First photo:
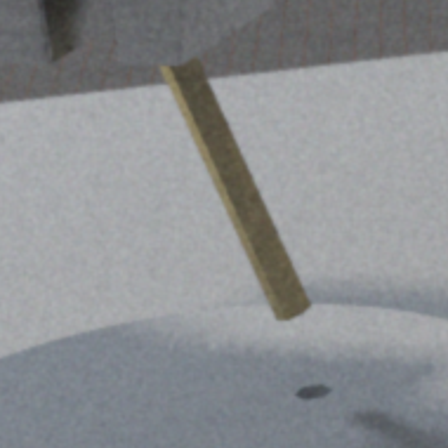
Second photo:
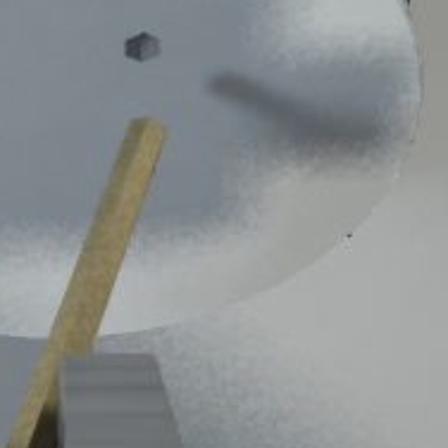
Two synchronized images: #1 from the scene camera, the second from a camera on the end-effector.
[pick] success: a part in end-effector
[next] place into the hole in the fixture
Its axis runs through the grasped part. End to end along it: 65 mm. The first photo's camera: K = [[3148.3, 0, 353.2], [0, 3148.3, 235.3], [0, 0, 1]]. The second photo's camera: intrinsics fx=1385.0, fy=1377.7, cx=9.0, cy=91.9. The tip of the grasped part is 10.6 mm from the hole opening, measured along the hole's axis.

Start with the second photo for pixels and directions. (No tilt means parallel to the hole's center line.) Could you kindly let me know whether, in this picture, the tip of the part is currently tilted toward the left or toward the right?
The tip is tilted toward the right.

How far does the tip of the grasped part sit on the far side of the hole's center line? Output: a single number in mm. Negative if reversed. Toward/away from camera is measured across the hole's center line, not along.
1.8

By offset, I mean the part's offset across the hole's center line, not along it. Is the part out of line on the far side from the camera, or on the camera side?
On the far side from the camera, 1.8 mm.

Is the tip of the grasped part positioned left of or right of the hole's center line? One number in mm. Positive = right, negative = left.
-0.3
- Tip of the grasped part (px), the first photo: (294, 314)
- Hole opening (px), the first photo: (313, 392)
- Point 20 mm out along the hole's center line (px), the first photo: (291, 233)
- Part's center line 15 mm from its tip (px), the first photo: (241, 199)
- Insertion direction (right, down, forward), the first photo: [0.12, 0.94, 0.33]
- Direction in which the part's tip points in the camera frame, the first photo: [0.41, 0.90, 0.18]
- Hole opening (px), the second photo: (143, 47)
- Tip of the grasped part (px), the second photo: (148, 128)
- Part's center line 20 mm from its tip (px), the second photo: (96, 272)
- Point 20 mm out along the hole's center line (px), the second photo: (156, 184)
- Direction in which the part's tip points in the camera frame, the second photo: [0.32, -0.68, 0.66]
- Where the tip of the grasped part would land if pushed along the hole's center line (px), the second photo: (141, 59)
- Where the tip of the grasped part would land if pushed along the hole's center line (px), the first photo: (306, 398)

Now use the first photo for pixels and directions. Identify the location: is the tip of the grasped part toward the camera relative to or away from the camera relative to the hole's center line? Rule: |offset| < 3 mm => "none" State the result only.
none

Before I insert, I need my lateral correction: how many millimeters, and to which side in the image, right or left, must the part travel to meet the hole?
0.9 mm, right

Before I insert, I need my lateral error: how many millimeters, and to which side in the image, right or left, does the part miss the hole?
0.9 mm, left
